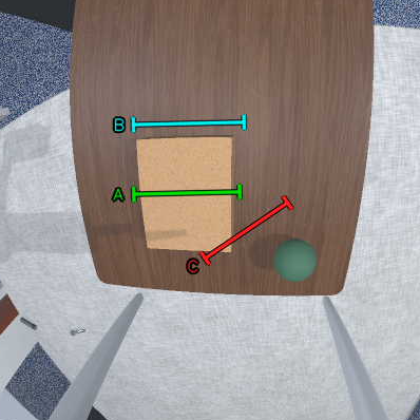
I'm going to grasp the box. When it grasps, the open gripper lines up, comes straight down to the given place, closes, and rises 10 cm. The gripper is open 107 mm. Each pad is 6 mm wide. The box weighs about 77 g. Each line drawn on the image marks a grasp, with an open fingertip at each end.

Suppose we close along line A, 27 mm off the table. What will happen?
It's held firmly, and lifts cleanly.
